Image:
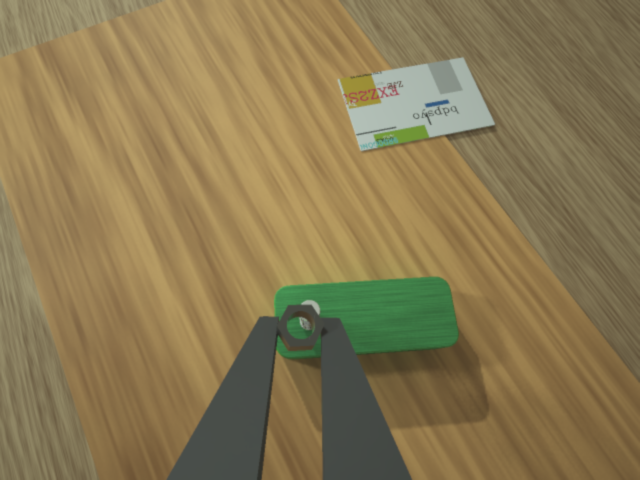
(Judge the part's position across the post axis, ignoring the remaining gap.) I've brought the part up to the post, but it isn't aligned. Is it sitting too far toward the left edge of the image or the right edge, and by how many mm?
The left edge, 3.5 mm
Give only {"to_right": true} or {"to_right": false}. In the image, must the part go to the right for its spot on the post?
{"to_right": true}
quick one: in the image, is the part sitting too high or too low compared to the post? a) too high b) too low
b
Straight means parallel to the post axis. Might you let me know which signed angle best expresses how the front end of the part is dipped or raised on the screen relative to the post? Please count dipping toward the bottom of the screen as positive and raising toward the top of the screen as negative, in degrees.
+9°
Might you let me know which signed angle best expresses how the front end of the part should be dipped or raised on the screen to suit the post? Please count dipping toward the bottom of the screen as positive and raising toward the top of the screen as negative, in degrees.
-9°
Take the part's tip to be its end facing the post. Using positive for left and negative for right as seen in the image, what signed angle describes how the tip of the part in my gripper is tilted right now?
7°
